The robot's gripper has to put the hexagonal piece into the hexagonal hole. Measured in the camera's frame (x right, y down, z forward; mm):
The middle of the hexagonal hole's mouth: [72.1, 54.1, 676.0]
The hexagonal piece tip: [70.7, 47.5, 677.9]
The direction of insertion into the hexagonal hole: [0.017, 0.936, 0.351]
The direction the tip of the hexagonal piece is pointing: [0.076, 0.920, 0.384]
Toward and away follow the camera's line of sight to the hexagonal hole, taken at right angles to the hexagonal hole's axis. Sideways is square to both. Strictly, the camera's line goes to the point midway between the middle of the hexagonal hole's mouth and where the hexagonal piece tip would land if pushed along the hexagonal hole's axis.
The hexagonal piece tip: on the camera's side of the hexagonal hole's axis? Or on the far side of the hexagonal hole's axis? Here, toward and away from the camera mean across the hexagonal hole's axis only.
Far side

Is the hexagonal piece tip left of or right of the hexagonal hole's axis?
Left

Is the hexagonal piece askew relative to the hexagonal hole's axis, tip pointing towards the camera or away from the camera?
Away

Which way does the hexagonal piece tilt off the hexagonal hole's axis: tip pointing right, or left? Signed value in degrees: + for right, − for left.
+3
